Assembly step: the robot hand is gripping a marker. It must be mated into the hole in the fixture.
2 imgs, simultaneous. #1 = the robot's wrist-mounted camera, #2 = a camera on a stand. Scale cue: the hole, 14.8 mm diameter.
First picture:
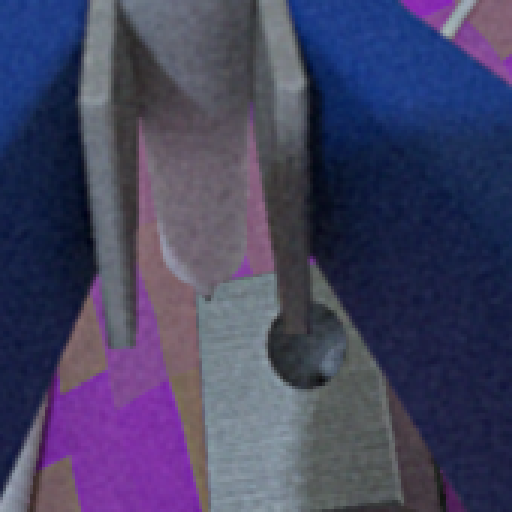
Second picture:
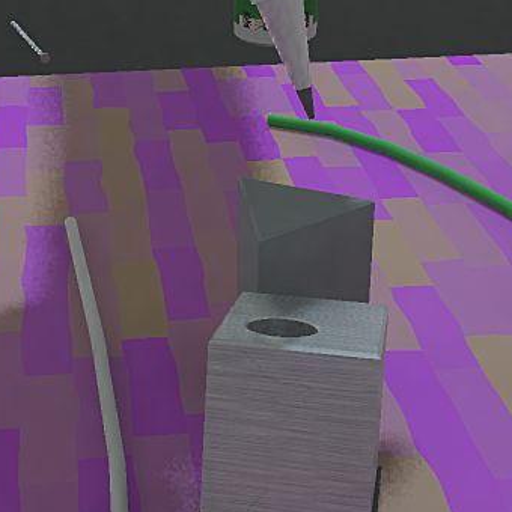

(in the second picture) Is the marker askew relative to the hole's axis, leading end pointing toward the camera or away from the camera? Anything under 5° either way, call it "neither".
neither
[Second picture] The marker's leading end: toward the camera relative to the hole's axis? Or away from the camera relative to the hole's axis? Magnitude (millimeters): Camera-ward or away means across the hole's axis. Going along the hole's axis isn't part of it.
1 mm away
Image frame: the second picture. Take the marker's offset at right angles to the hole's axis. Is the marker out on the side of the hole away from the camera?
Yes
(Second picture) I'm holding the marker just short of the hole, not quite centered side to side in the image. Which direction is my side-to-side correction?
Leftward.
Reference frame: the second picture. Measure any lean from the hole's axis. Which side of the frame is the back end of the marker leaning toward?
Left
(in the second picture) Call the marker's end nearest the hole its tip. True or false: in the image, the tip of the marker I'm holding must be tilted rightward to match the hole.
False
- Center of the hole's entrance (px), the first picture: (305, 343)
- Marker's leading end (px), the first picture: (207, 296)
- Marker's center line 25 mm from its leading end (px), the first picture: (203, 243)
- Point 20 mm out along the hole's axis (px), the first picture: (273, 318)
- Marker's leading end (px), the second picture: (311, 118)
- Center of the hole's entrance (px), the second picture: (281, 326)
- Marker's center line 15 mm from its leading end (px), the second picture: (292, 47)
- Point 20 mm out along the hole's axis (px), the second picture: (287, 232)
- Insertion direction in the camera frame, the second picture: [-0.04, 0.99, 0.16]
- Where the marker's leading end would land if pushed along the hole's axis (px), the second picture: (299, 326)
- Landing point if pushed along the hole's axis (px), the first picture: (288, 354)
